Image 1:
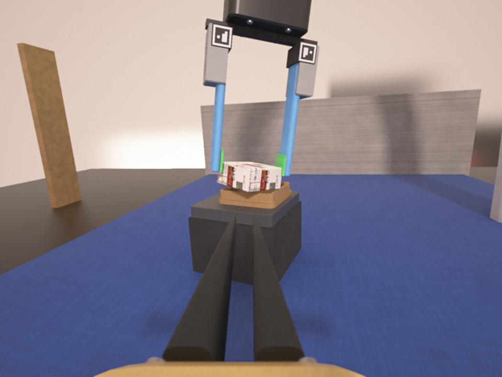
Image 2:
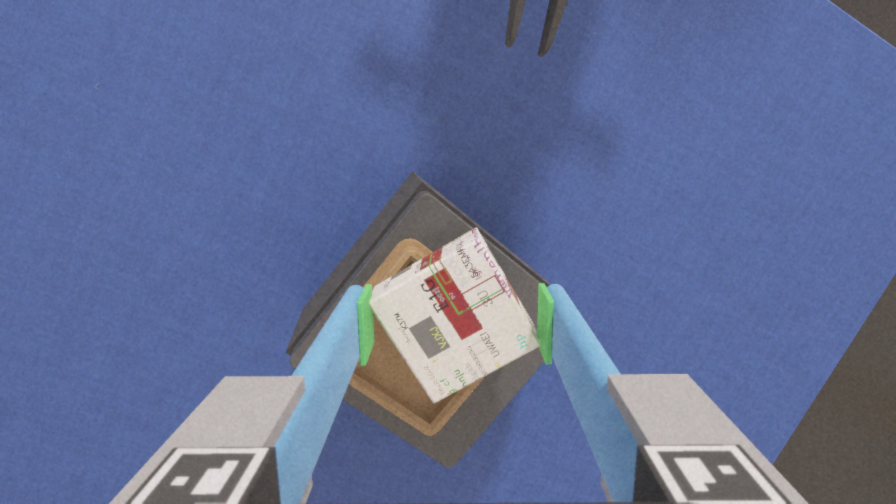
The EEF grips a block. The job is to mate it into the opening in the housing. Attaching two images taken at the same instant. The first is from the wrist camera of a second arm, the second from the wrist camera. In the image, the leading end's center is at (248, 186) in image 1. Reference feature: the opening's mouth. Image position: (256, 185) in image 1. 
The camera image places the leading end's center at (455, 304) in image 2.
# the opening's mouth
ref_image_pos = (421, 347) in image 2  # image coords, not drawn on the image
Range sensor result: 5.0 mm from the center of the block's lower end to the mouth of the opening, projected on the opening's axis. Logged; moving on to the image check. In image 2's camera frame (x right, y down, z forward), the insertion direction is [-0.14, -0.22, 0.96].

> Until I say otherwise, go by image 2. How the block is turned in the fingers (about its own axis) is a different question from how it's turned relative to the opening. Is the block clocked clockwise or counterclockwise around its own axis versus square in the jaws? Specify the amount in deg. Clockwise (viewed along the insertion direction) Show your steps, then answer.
Across its leading end, its midline runs from (408, 331) to (503, 277)
Square in the fingers, that would run from (399, 305) to (510, 304)
So it's rolled about 30° counterclockwise
=> 30 degrees counterclockwise

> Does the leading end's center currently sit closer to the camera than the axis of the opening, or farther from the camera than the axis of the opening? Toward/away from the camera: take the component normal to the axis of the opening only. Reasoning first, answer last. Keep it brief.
Image 2: leading end at (455, 304), opening at (421, 347)
Image 1: leading end at (248, 186), opening at (256, 185)
Let g be the gap along the axis, d the offset away from image 2's camera, and s the offset to the right in image 2
s ≈ 17.5 mm
In image 2 it looks -12.9 mm out along the axis: 0.39 g + 0.91 d - 0.09 s = -12.9
In image 1 it looks 0.2 mm out along the axis: 0.98 g + 0.19 d - 0.11 s = 0.2
Solving: g = 5.0 mm, d = -14.6 mm
=> Closer

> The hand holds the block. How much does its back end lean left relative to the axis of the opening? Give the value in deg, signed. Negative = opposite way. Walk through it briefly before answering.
Leading end at (455, 304)
20 mm back along its center line: (455, 323)
If it were straight, that would be at (463, 323)
The difference has a component of 7.8 px left
At about 2.87 px/mm, that's 7.8 / 2.87 = 2.7 mm
Its back end leans asin(2.7 / 20) = 8° that way, so its leading end points right
=> 8

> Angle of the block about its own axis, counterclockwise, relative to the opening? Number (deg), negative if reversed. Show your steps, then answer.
Across its leading end, its midline runs from (408, 331) to (503, 277)
Matched to the opening, that would run from (420, 344) to (491, 263)
So it's rolled about 20° clockwise
=> -20
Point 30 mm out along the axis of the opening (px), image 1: (255, 158)
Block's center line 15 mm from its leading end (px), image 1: (250, 171)
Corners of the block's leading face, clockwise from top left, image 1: (218, 183), (248, 181), (278, 188), (248, 192)
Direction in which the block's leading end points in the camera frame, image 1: [-0.10, 0.98, 0.19]
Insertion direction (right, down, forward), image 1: [0.04, 0.97, 0.23]
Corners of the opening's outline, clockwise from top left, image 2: (411, 261), (508, 335), (430, 426), (331, 360)
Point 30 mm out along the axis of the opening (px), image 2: (428, 381)
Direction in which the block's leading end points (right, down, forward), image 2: [0.00, -0.23, 0.97]
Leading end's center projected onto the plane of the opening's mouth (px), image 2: (453, 301)
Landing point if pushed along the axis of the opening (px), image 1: (248, 190)

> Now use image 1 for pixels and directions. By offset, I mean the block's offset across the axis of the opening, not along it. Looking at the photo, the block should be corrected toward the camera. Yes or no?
No

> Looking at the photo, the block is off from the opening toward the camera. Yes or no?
Yes

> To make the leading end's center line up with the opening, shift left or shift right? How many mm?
7.9 mm right

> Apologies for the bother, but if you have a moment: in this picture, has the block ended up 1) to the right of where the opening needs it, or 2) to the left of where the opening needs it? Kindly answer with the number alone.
2

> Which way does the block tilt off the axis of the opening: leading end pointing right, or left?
Left
